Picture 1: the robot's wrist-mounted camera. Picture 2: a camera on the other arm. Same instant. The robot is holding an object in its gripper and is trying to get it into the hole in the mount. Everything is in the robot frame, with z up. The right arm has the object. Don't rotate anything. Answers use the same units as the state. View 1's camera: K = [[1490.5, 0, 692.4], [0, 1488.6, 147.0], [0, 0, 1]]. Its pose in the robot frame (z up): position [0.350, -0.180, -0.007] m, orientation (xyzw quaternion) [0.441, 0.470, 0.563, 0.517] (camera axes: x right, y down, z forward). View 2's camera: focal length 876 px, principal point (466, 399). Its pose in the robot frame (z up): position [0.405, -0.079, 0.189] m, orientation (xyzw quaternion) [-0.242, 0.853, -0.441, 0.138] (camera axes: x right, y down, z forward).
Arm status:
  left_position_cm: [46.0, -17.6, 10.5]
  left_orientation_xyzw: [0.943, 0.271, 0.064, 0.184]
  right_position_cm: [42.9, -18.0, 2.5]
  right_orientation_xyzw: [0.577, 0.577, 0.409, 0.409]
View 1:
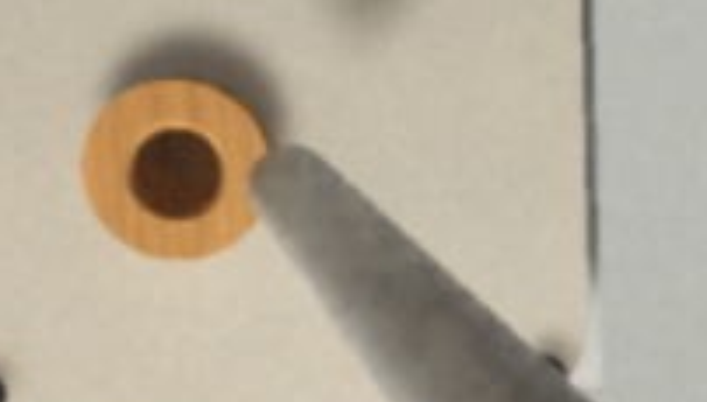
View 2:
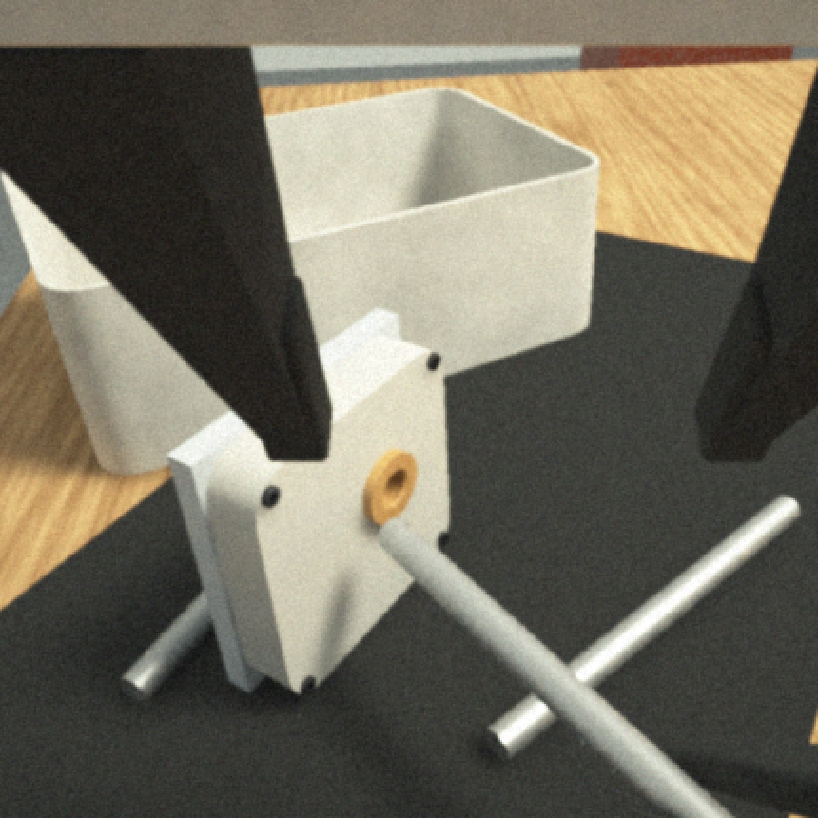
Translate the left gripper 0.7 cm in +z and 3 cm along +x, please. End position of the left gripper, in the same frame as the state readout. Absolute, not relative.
[49.0, -17.6, 11.2]
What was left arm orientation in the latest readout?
[0.943, 0.271, 0.064, 0.184]
